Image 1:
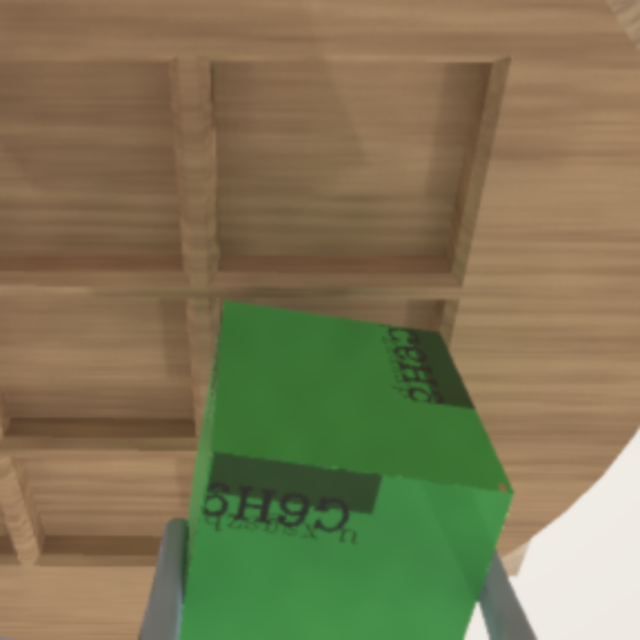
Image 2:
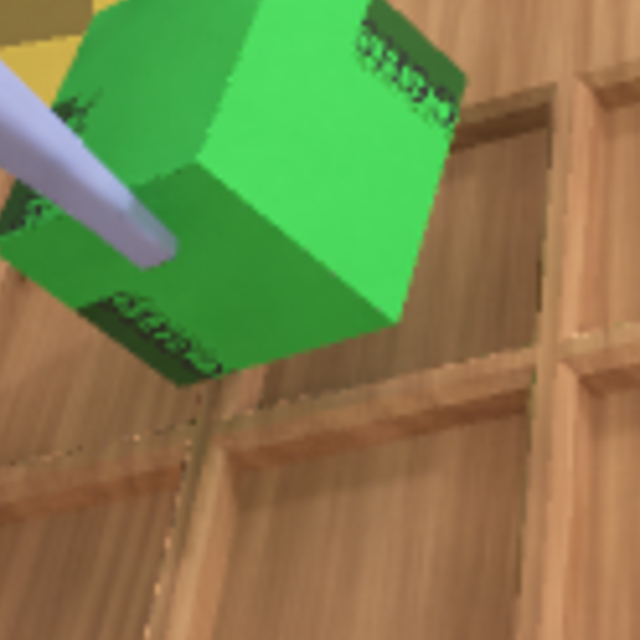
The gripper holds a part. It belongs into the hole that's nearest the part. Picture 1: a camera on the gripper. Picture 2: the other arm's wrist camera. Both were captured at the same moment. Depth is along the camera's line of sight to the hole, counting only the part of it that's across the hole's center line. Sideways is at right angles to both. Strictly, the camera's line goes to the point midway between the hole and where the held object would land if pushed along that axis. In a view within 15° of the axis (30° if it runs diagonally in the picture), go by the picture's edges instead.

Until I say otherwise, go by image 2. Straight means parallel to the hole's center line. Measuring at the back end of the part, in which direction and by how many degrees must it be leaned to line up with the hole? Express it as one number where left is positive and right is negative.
-11°
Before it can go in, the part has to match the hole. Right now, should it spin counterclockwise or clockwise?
counterclockwise
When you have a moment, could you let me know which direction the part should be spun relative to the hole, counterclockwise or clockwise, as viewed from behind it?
Counterclockwise
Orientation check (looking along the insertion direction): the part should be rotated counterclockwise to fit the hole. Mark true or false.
True
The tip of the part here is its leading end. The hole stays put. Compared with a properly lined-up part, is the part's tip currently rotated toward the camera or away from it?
The tip is rotated 8° toward the camera.
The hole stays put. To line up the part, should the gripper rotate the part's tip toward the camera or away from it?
Rotate the tip 8° away from the camera.
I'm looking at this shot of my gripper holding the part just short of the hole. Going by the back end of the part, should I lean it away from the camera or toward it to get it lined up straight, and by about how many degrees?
Toward the camera, 8°
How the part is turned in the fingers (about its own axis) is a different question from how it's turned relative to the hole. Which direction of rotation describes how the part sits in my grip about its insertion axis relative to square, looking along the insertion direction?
Clockwise
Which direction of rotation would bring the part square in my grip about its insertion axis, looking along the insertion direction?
Counterclockwise
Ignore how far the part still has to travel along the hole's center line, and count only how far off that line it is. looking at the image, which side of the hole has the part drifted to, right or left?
left
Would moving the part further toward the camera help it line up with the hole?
No
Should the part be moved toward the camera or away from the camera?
away from the camera
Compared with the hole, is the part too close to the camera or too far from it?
Too close
